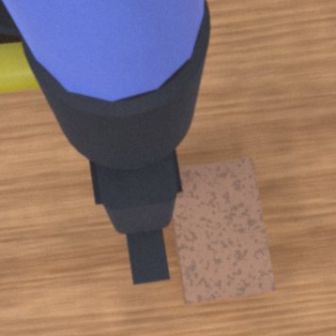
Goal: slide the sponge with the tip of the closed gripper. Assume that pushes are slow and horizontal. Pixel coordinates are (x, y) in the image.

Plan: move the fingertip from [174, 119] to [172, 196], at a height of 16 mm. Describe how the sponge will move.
It slides, and turns counterclockwise by about 10° (seen from above).
